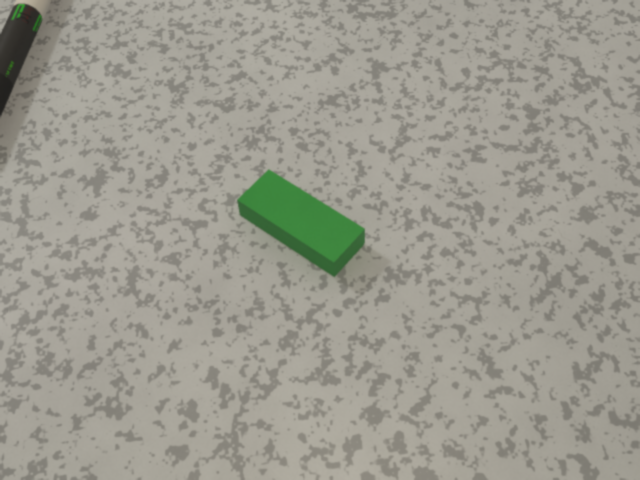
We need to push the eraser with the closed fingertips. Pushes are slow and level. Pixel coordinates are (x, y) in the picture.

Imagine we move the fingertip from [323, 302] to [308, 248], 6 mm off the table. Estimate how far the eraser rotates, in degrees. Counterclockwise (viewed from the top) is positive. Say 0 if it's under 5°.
18
